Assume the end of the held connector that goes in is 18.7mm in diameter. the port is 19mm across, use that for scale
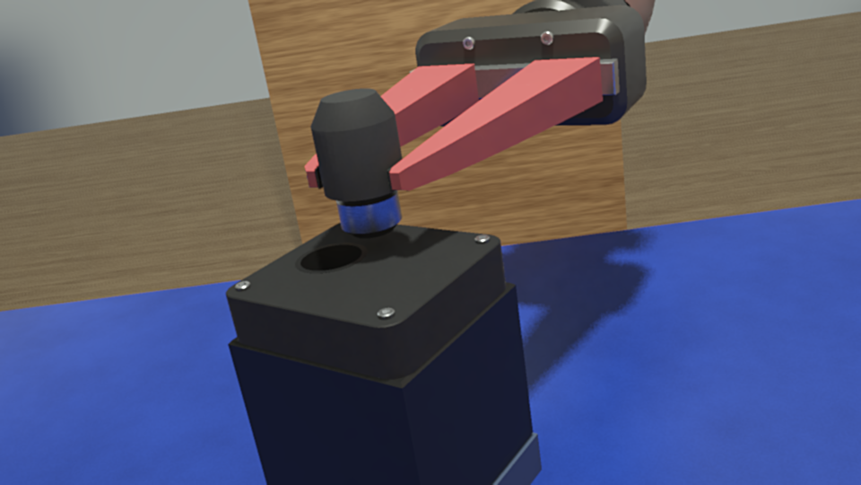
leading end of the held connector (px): (373, 229)
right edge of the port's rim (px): (362, 251)
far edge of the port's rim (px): (329, 246)
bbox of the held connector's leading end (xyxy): [352, 221, 394, 238]
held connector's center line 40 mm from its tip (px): (349, 100)
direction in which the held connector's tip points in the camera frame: [0.15, 0.91, 0.38]
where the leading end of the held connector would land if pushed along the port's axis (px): (376, 247)
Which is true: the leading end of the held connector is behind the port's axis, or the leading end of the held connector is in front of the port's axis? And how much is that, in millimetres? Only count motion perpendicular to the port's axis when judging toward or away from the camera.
behind, 0.6 mm
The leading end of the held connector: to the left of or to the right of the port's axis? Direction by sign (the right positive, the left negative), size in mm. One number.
14.1
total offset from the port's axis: 14.1 mm
